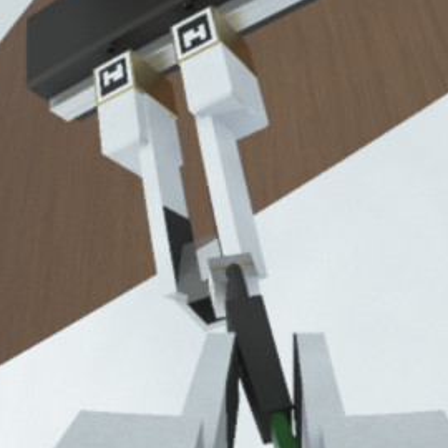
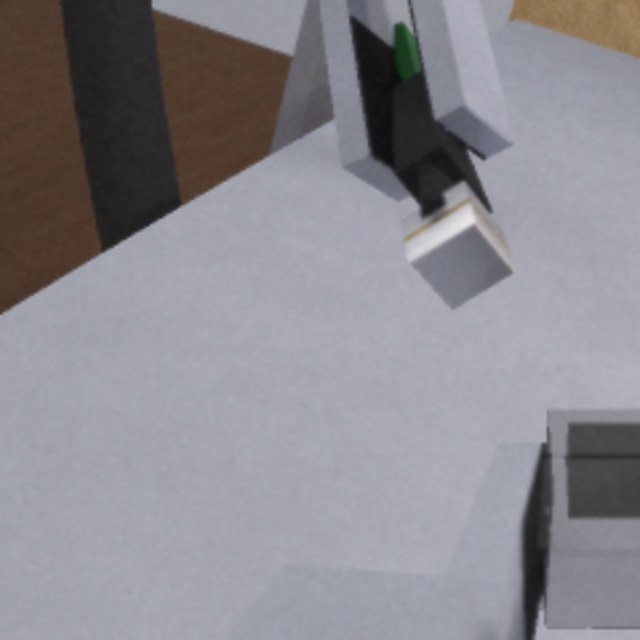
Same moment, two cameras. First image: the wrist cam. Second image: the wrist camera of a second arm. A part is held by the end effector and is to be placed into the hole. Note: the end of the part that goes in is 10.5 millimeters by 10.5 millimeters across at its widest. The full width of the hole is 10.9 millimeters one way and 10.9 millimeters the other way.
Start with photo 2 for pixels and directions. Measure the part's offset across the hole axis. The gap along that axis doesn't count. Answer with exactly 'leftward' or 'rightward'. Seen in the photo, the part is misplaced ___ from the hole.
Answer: leftward
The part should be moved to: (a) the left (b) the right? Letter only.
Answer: b
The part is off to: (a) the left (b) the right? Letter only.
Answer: a
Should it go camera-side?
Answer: No.
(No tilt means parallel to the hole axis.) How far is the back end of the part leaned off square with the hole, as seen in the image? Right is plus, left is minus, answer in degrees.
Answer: -16°
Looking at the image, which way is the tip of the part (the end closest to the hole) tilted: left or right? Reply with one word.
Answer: right
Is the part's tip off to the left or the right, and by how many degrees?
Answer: The right, 16°
